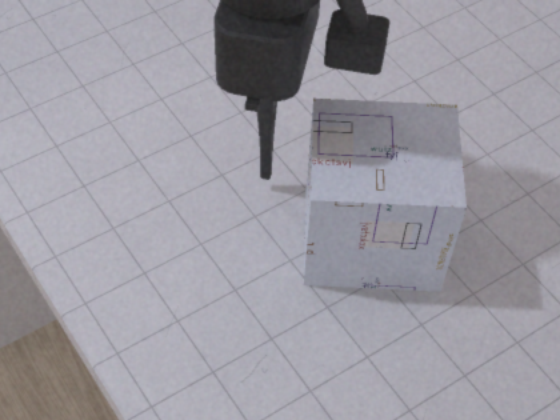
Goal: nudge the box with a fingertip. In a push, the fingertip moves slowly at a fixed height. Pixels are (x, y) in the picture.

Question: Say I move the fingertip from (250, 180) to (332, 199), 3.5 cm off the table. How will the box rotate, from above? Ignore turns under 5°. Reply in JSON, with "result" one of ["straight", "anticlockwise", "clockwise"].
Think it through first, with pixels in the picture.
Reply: In the picture, it goes mostly right.
The center of mass is at (378, 197). Projected to the push's height, it's at (376, 208).
The push's line passes through the center of mass.
Pushing right, through the center of mass, slides it with almost no turn.
Answer: {"result": "straight"}
